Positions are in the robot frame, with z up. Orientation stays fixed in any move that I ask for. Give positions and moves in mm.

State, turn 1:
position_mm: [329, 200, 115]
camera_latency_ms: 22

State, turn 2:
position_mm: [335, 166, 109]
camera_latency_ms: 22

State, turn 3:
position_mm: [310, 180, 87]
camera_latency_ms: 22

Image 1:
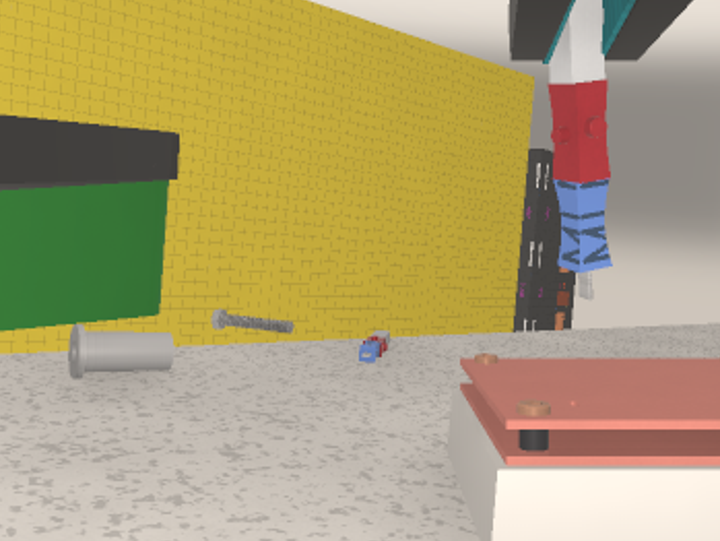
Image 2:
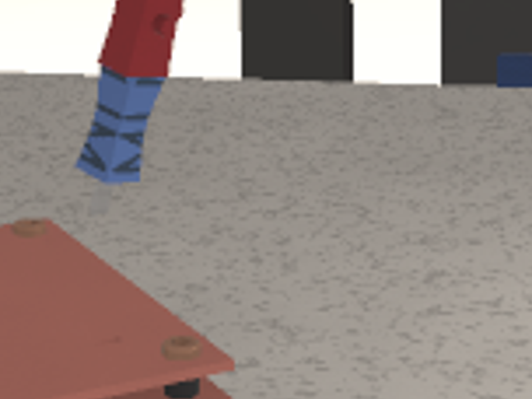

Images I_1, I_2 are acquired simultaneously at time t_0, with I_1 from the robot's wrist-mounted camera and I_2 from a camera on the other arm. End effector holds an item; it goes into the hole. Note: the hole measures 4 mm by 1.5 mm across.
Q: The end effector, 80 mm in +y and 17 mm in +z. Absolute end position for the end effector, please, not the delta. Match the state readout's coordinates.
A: [310, 260, 104]
